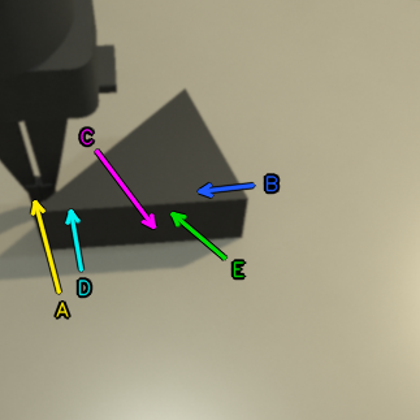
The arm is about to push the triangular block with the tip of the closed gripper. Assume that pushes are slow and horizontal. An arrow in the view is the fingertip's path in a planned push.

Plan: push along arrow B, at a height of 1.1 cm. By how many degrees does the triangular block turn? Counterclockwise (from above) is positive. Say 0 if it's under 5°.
0
